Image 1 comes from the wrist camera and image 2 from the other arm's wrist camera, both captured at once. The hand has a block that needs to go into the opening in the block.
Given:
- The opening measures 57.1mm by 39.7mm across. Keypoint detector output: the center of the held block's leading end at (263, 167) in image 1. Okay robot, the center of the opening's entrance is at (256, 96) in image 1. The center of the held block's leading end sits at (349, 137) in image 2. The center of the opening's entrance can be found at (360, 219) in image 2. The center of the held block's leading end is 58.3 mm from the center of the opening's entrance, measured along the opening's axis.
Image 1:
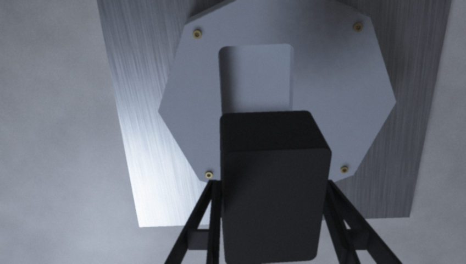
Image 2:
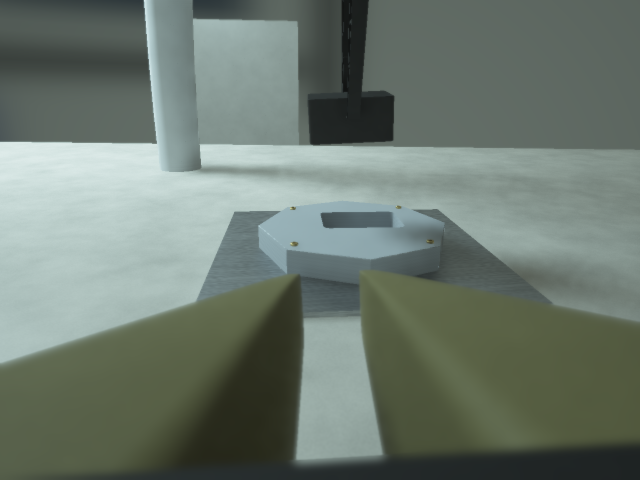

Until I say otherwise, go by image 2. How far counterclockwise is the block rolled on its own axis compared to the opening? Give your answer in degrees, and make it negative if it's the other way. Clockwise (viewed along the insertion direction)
-2.5

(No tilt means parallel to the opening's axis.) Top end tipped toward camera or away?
toward

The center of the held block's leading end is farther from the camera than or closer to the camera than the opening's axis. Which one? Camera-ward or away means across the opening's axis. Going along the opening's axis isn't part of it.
Closer

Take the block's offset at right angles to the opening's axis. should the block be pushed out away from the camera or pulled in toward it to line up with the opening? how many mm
pushed out away from the camera, 1.1 mm

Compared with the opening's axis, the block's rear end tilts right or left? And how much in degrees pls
Left, 2.6°

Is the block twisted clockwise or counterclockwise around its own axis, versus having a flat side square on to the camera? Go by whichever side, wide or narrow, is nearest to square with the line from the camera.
Counterclockwise
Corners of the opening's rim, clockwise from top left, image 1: (217, 46), (294, 43), (291, 141), (223, 143)
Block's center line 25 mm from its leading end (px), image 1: (273, 206)
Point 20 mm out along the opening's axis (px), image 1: (258, 111)
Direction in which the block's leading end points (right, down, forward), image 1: [-0.08, -0.50, 0.86]
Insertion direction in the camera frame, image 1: [0.00, -0.45, 0.89]
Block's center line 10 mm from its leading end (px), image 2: (349, 122)
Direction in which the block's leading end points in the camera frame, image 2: [0.03, 0.91, 0.40]
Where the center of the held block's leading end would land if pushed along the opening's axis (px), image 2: (347, 219)
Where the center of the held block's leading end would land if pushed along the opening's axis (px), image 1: (256, 112)
